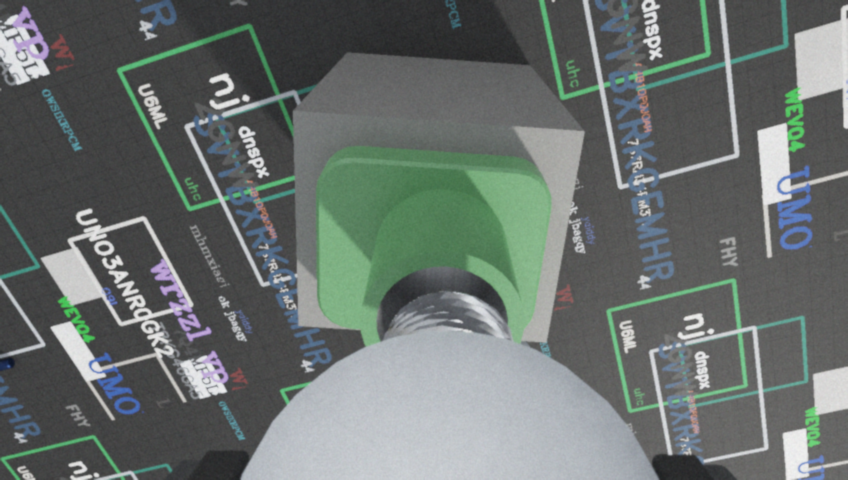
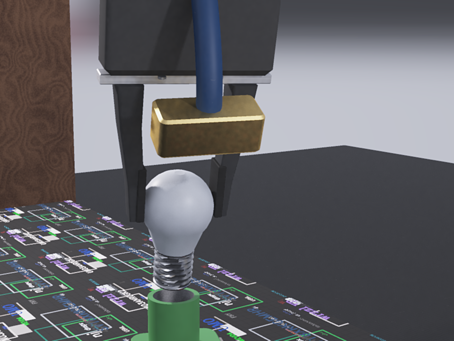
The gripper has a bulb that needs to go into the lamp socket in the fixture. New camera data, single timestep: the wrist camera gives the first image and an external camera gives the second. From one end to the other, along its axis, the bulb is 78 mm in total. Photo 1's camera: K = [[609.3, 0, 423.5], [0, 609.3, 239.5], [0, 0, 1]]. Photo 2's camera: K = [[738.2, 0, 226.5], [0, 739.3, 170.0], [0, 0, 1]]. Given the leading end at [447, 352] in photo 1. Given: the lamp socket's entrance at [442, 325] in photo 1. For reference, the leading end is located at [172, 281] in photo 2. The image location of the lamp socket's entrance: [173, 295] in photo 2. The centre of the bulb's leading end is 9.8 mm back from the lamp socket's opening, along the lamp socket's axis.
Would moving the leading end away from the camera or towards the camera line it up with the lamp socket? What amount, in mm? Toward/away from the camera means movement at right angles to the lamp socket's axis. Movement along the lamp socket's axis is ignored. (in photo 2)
0 mm
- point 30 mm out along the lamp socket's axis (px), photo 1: [443, 425]
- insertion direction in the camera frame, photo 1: [0.02, -0.42, 0.91]
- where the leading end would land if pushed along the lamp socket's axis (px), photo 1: [446, 324]

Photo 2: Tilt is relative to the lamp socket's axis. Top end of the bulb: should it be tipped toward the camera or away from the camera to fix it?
away

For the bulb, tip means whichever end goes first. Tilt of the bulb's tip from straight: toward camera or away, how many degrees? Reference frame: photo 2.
Away, 13°
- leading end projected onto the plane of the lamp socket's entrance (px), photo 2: [172, 295]

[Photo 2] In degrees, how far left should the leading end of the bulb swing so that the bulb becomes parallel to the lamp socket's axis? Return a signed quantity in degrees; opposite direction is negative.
-4
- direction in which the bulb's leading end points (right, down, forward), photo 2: [-0.09, 0.92, 0.38]
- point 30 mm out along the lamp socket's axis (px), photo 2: [173, 251]

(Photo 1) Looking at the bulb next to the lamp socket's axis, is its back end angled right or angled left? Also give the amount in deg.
1° left

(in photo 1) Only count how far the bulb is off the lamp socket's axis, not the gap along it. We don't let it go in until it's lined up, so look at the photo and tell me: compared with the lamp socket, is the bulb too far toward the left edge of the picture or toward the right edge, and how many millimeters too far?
Toward the right edge, 1 mm

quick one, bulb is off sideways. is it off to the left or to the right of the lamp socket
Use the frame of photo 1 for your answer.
to the right
